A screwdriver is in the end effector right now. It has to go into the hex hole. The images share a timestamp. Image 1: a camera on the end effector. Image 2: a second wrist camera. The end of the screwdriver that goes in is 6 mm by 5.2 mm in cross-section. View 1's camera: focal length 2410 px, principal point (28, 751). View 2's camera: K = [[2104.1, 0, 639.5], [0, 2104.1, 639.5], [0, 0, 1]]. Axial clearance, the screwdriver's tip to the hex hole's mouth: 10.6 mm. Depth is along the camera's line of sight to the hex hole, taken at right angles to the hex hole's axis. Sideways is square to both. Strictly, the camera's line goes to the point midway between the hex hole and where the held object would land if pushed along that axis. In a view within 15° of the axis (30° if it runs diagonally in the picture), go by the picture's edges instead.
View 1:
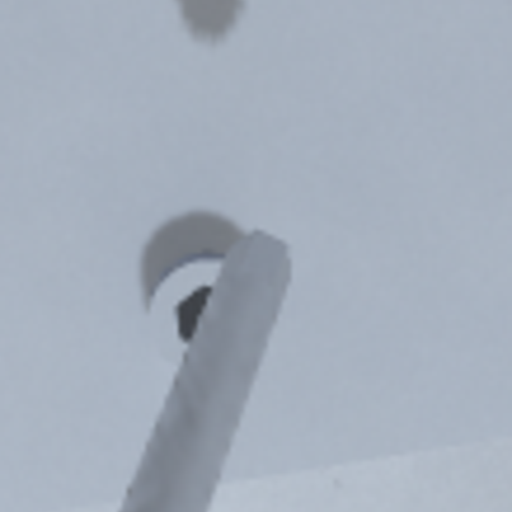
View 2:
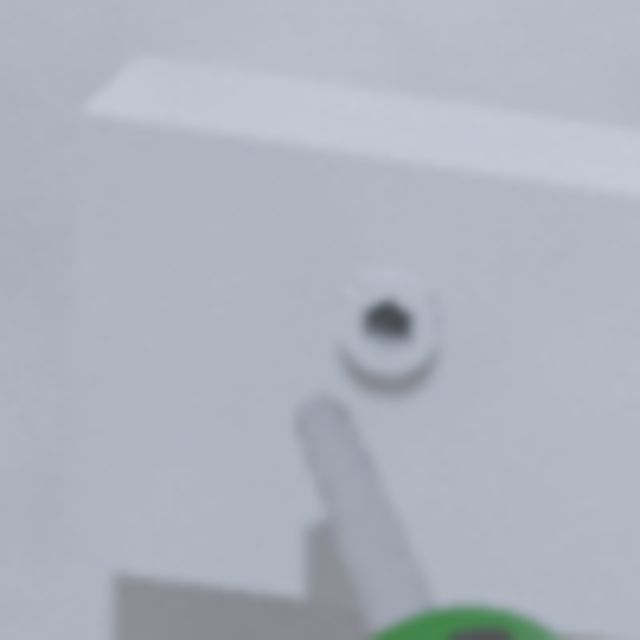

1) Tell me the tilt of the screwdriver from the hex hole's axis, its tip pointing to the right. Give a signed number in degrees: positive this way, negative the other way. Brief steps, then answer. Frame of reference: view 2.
Tip at (320, 418)
50 mm back along its center line: (391, 585)
If it were straight, that would be at (238, 626)
The difference has a component of 129.2 px to the right
At about 12.04 px/mm, that's 129.2 / 12.04 = 10.7 mm
Its rear end leans asin(10.7 / 50) = 12° that way, so its tip points to the left
Answer: -12
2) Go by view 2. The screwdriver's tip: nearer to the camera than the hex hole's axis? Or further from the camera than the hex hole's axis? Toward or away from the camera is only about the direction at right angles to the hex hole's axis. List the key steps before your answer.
View 2: tip at (320, 418), hex hole at (387, 326)
View 1: tip at (261, 259), hex hole at (207, 317)
Let g be the gap along the axis, d the offset away from view 2's camera, and s the offset to the right in view 2
s ≈ -3.2 mm
In view 2 it looks 11.5 mm out along the axis: 0.33 g + 0.94 d + 0.02 s = 11.5
In view 1 it looks -3.8 mm out along the axis: 0.29 g - 0.91 d - 0.3 s = -3.8
Solving: g = 10.6 mm, d = 8.6 mm
Answer: further
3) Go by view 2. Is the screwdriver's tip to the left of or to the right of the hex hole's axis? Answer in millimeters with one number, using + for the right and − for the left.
-3.2
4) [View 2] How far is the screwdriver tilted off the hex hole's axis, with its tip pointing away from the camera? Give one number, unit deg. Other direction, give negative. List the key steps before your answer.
Tip at (320, 418)
50 mm back along its center line: (391, 585)
If it were straight, that would be at (238, 626)
The difference has a component of 82.1 px nearer to the camera
At about 10.63 px/mm, that's 82.1 / 10.63 = 7.7 mm
Its rear end leans asin(7.7 / 50) = 9° that way, so its tip points further from the camera
Answer: 9
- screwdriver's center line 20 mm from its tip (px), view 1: (224, 355)
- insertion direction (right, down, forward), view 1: [0.00, -0.44, 0.90]
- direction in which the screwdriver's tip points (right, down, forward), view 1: [0.23, -0.55, 0.80]
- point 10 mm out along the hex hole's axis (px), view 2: (377, 356)
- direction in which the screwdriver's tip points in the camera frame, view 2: [-0.25, -0.38, 0.89]
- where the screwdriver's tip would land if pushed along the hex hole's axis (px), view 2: (334, 384)
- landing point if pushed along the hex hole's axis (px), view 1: (251, 229)
